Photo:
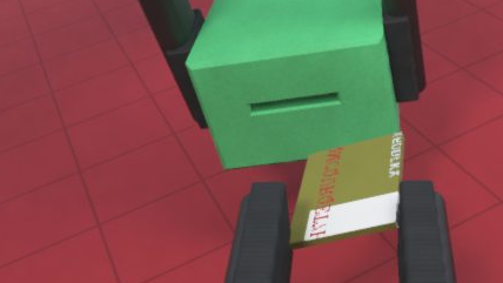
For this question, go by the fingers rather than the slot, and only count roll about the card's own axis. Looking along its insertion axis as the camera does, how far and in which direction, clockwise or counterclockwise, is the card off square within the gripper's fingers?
It's 19° counterclockwise off square in the fingers.
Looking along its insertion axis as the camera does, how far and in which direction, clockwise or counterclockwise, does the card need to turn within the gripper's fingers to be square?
It needs to turn 19° clockwise in the fingers.
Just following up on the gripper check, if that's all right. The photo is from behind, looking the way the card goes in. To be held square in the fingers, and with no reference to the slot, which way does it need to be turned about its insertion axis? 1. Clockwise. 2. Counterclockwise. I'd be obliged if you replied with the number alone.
1
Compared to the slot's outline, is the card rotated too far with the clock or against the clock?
against
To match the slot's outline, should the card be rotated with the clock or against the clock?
with
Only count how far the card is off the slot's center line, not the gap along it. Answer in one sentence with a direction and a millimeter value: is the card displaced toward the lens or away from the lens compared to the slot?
It is displaced 5.1 mm toward the lens.
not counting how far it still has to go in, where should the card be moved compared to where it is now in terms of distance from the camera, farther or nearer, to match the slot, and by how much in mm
farther, 5.1 mm
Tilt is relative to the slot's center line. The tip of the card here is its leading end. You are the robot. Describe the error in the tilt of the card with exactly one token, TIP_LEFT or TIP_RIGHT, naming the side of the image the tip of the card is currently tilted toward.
TIP_RIGHT
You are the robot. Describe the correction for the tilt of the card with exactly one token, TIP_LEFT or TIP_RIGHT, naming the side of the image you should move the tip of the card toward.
TIP_LEFT
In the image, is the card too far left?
No
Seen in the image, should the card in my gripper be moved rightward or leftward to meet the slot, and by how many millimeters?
Leftward, 16.9 mm
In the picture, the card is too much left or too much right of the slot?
Too much right
